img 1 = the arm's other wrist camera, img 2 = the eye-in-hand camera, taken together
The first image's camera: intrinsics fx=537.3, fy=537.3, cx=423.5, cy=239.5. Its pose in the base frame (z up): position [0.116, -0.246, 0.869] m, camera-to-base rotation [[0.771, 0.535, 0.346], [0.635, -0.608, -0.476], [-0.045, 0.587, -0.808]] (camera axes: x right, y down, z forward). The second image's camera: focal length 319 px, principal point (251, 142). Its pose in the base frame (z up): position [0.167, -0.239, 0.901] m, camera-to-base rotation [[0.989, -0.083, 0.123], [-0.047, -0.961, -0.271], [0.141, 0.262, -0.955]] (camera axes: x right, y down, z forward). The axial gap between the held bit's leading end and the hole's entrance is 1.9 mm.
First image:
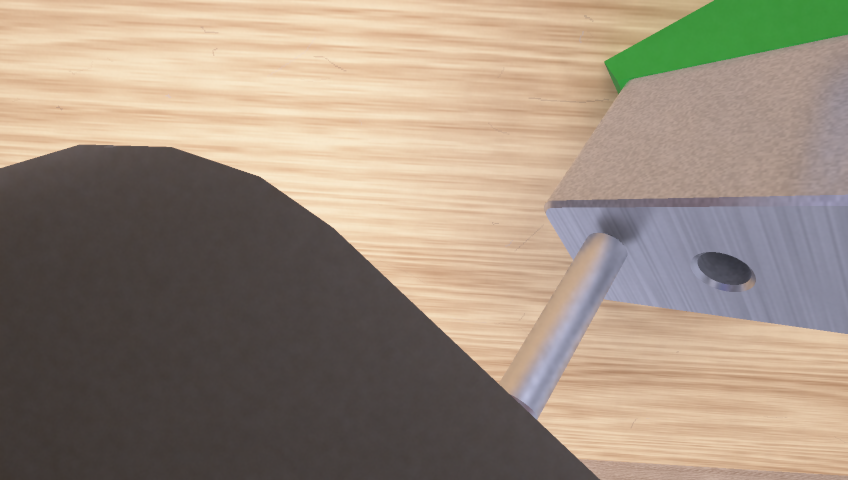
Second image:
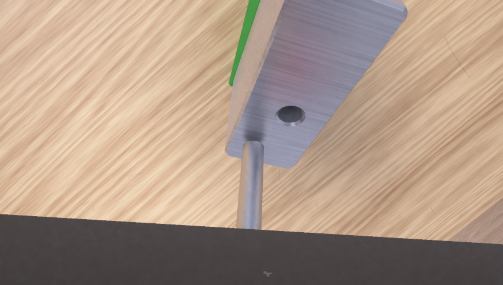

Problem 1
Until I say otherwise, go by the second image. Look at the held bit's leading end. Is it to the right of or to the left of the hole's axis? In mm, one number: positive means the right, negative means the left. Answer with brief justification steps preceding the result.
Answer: Leading end at (253, 145), hole at (290, 116)
Gap along the axis ≈ 1.9 mm
Pushed straight in, it lands at (253, 141)
Its miss has a component of 36.1 px to the left
Scale that way ≈ 2.58 px/mm
Offset = 36.1 / 2.58 = 14.0 mm
Answer: -14.0
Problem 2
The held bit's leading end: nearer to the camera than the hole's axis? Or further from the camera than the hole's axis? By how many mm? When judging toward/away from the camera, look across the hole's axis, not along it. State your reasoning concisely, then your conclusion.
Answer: The second image: leading end at (253, 145), hole at (290, 116)
The first image: leading end at (608, 244), hole at (722, 272)
Let g be the gap along the axis, d the offset away from the second image's camera, and s the offset to the right in the second image
s ≈ -14.0 mm
In the second image it looks 11.1 mm out along the axis: 0.74 g + 0.67 d + 0.05 s = 11.1
In the first image it looks -20.9 mm across the axis (right is positive): -0.69 d + 0.72 s = -20.9
Solving: g = 1.7 mm, d = 15.7 mm
Answer: Further, 15.7 mm
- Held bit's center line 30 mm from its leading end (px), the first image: (539, 363)
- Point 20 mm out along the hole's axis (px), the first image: (683, 359)
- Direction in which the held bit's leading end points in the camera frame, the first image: [0.56, -0.72, 0.41]
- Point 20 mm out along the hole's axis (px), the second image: (291, 161)
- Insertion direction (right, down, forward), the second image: [0.05, -0.79, 0.61]
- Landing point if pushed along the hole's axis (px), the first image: (611, 238)
